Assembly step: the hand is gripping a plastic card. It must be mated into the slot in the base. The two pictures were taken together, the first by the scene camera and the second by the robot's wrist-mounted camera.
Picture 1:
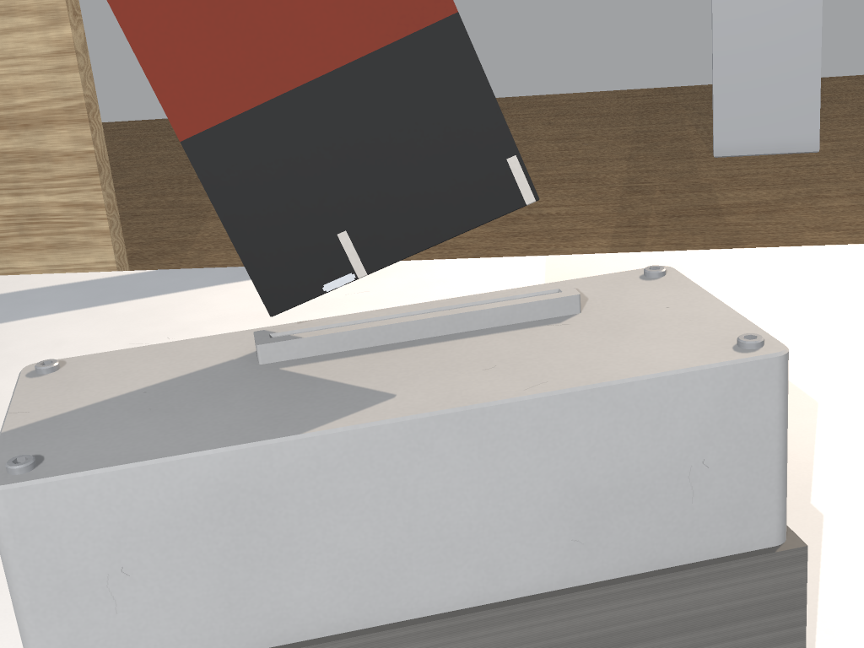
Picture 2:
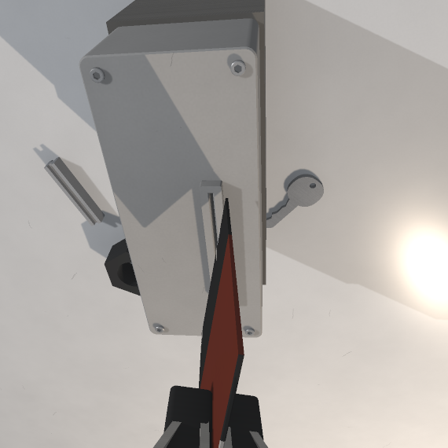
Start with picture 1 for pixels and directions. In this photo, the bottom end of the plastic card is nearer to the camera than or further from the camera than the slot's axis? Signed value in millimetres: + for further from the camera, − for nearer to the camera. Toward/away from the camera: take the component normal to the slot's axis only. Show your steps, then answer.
Picture 1: tip at (403, 259), slot at (418, 312)
Picture 2: tip at (214, 268), slot at (216, 253)
Let g be the gap along the axis, d the offset away from picture 1's camera, and s the offset to the right in picture 1
s ≈ -1.8 mm
In picture 1 it looks 9.9 mm out along the axis: 0.94 g + 0.33 d = 9.9
In picture 2 it looks -0.1 mm across the axis (right is positive): 1.0 d + 0.02 s = -0.1
Solving: g = 10.6 mm, d = -0.1 mm
Final answer: -0.1

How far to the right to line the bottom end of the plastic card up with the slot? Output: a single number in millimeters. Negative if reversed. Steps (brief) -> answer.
Tip at (403, 259), slot at (418, 312)
Gap along the axis ≈ 10.6 mm
Pushed straight in, it lands at (408, 313)
Its miss has a component of 9.6 px to the left
Scale that way ≈ 5.4 px/mm
Offset = 9.6 / 5.4 = 1.8 mm
Final answer: 1.8

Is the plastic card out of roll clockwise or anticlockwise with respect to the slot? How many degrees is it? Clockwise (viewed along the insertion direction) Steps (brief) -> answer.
Across its tip, its midline runs from (277, 314) to (532, 202)
Matched to the slot, that would run from (276, 322) to (527, 197)
So it's rolled about 13° clockwise
Final answer: 13° clockwise

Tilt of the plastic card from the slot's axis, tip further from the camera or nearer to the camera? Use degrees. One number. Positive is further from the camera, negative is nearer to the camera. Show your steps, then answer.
If it were straight, the plastic card would be seen about 73° from end-on
It's seen about 78° from end-on
Its rear end leans 78 - 73 = 5° further from the camera, so its tip points nearer to the camera
Final answer: -5

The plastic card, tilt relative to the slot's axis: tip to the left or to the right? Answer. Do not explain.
Right

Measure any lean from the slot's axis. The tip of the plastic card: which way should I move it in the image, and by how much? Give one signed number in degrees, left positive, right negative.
19°
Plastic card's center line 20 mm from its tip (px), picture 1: (355, 159)
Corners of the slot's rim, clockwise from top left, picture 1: (277, 333), (552, 290), (554, 292), (277, 335)
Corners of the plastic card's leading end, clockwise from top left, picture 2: (224, 201), (227, 201), (204, 329), (202, 329)
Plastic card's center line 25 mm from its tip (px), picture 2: (213, 304)
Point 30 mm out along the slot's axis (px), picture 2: (208, 314)
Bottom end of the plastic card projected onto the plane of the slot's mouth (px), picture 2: (216, 249)

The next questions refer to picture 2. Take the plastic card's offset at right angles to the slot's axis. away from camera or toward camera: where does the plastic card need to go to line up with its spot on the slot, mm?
away from camera, 1.8 mm

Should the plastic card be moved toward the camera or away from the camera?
away from the camera

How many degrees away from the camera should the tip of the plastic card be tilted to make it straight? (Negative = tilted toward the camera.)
-19°

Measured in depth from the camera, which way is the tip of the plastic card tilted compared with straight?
Away from the camera
